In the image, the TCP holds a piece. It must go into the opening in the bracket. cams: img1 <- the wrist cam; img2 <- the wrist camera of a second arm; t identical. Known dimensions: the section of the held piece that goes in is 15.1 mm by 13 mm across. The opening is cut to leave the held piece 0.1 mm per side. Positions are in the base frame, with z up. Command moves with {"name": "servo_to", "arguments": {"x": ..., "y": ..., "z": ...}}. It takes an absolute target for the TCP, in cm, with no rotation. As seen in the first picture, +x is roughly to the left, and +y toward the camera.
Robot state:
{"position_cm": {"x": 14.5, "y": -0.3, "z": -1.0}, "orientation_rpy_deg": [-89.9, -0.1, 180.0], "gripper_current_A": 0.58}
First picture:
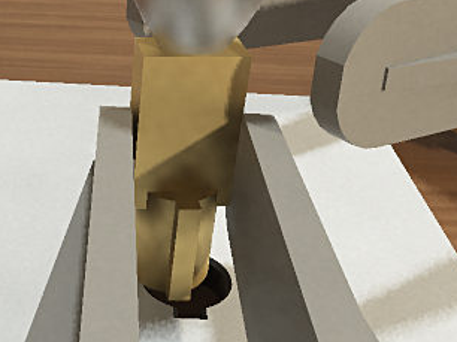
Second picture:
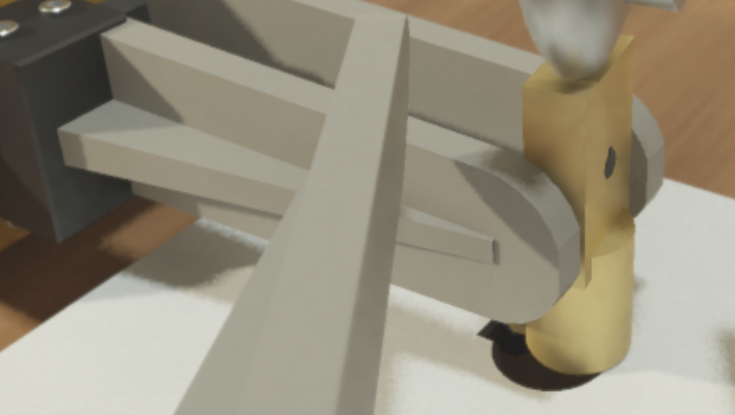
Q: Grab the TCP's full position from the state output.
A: {"x": 14.5, "y": -0.3, "z": -1.0}

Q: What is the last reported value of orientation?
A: [-89.9, -0.1, 180.0]

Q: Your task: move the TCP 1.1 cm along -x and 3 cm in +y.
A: {"name": "servo_to", "arguments": {"x": 13.4, "y": 2.7, "z": -1.0}}

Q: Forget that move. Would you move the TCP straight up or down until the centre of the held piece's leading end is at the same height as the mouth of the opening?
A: {"name": "servo_to", "arguments": {"x": 14.5, "y": -0.3, "z": -1.0}}
